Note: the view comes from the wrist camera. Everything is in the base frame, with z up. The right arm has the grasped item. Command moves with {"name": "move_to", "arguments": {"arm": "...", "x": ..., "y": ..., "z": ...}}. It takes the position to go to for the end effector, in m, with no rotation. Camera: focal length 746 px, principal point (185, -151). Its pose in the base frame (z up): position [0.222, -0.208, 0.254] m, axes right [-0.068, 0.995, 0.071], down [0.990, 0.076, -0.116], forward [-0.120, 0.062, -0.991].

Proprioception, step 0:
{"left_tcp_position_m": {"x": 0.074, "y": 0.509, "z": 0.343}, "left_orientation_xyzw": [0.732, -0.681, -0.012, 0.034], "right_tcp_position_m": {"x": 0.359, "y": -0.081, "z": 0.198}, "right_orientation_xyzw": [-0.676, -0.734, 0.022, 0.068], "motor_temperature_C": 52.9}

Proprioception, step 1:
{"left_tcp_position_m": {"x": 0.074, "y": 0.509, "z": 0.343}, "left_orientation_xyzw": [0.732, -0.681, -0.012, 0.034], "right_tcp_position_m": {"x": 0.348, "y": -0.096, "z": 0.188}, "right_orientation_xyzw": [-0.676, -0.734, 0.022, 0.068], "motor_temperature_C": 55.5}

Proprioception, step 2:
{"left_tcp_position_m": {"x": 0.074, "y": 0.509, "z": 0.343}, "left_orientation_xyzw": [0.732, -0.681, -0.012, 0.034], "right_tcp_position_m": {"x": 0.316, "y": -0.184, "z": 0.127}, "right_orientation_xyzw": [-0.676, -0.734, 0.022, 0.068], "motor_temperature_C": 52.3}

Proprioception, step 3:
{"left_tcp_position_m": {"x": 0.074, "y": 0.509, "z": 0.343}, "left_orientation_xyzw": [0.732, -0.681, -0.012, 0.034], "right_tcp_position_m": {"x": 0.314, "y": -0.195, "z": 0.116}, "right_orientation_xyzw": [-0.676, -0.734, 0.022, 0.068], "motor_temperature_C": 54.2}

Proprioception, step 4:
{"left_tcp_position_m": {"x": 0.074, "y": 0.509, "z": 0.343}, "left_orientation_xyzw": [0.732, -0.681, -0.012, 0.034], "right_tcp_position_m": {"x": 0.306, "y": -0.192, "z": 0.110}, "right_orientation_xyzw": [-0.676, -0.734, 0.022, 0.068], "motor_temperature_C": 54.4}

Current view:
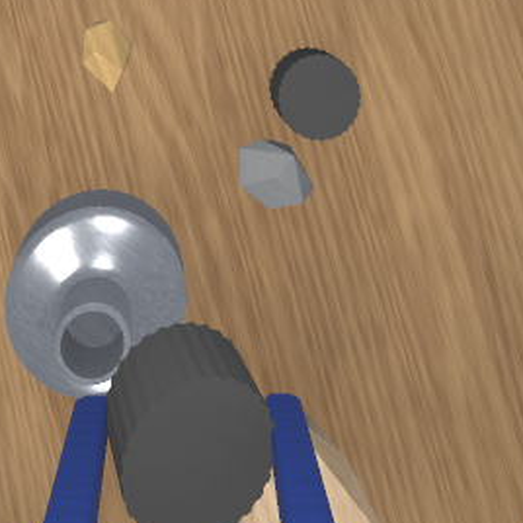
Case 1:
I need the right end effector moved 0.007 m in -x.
{"name": "move_to", "arguments": {"arm": "right", "x": 0.299, "y": -0.192, "z": 0.110}}
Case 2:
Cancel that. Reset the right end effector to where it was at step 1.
{"name": "move_to", "arguments": {"arm": "right", "x": 0.348, "y": -0.096, "z": 0.188}}
